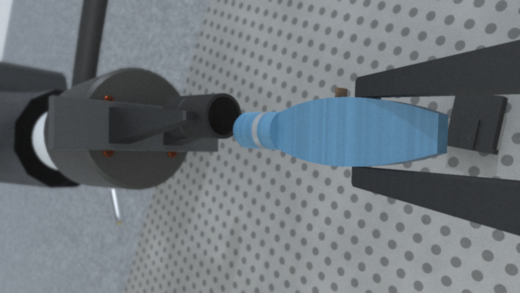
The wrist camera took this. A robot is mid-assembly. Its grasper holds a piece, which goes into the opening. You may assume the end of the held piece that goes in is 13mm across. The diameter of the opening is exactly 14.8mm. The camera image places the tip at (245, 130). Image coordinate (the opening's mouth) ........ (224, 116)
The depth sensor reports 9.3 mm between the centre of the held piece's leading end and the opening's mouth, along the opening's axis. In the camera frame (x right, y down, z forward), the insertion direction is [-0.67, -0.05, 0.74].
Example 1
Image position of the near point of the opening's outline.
(208, 115)

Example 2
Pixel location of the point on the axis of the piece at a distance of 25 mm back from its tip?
(293, 131)

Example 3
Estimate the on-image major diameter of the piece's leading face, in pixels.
31

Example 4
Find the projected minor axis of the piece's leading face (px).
24

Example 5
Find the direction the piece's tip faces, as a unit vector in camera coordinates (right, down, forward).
[-0.65, -0.04, 0.76]

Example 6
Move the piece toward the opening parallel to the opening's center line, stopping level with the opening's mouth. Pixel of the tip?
(229, 129)

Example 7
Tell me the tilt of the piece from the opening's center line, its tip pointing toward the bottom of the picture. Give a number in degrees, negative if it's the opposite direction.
1

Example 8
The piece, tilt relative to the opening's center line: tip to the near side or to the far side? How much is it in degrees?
2° to the far side

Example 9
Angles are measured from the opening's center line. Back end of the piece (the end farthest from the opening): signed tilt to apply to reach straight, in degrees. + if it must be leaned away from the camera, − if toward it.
2°

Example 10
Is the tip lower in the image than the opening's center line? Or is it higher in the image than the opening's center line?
lower

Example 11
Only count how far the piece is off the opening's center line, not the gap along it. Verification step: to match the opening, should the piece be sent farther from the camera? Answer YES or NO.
NO

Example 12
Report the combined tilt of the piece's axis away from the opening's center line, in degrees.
2
